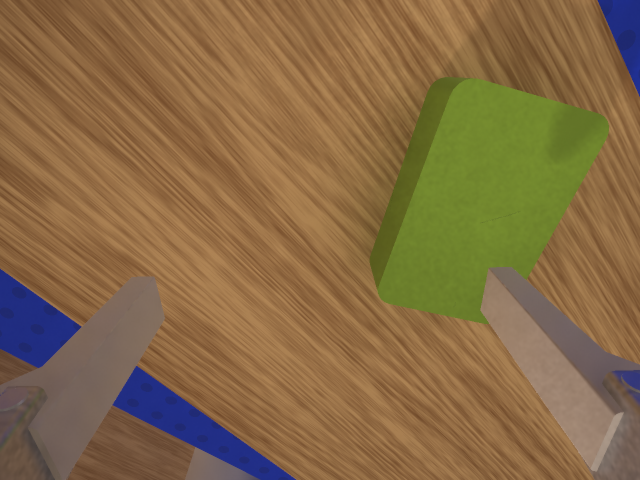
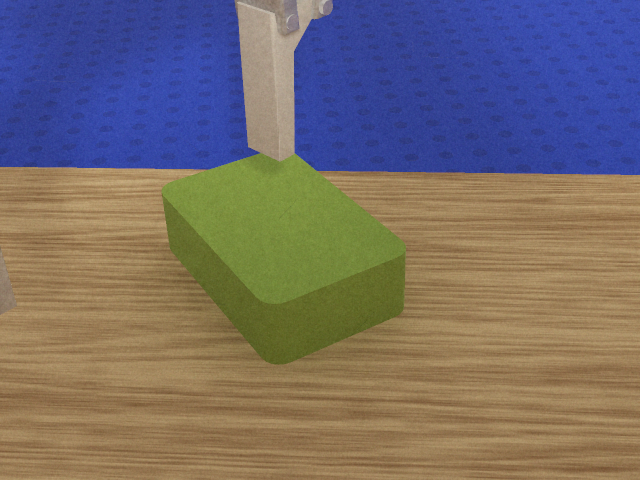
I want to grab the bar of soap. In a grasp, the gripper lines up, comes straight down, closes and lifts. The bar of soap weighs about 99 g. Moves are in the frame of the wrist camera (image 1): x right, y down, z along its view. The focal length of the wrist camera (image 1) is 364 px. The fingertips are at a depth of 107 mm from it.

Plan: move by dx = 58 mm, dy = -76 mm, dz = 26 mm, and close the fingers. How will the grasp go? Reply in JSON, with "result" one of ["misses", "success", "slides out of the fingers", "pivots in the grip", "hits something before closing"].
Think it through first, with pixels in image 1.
Open fingertips: (351, 79) and (611, 72)
Their height above the table: 4 mm
Way in: clear.
The fingers overlap it by 21 mm from their tips.
They meet a corner or a slope.
That's too steep for friction to hold.
Answer: {"result": "slides out of the fingers"}

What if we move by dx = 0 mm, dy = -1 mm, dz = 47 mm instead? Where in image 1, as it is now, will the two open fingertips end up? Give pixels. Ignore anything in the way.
(209, 277) and (433, 271)

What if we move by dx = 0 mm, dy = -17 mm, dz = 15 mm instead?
(179, 241) and (464, 233)

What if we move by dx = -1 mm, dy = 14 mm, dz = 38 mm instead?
(199, 317) and (438, 311)

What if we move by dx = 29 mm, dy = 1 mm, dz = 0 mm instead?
(258, 301) and (582, 293)
